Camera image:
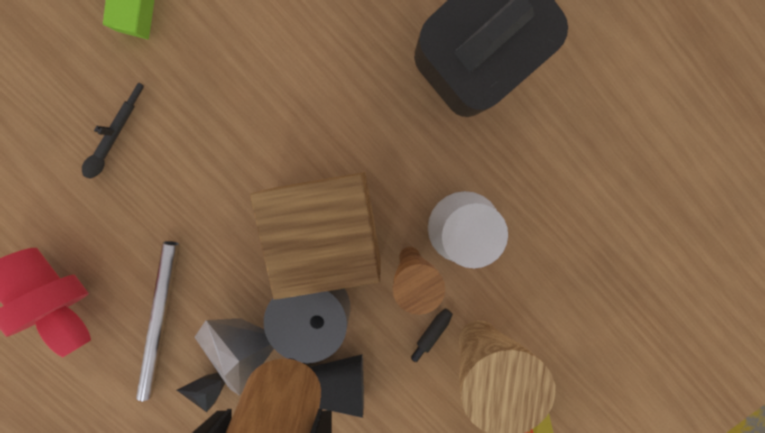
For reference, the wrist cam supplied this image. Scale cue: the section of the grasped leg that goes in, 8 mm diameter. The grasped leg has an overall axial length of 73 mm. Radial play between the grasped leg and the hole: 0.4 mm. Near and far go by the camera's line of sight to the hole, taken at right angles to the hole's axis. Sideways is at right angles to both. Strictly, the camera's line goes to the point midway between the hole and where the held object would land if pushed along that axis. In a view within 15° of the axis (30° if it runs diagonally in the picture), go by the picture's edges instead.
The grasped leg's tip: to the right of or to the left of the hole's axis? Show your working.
Leading end at (290, 365), hole at (316, 322)
Gap along the axis ≈ 47.9 mm
Pushed straight in, it lands at (310, 320)
Its miss has a component of 6.3 px to the left
Scale that way ≈ 1.69 px/mm
Offset = 6.3 / 1.69 = 3.7 mm
Answer: Left

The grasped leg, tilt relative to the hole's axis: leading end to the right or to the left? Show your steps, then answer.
Leading end at (290, 365)
30 mm back along its center line: (278, 409)
If it were straight, that would be at (270, 410)
The difference has a component of 7.5 px to the right
At about 2.65 px/mm, that's 7.5 / 2.65 = 2.8 mm
Its rear end leans asin(2.8 / 30) = 5° that way, so its leading end points to the left
Answer: Left

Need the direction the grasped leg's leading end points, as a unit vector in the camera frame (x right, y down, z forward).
[-0.11, -0.14, 0.98]

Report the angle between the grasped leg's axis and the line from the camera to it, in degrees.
31°

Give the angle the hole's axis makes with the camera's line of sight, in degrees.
27°

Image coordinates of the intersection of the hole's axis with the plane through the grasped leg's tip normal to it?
(298, 368)
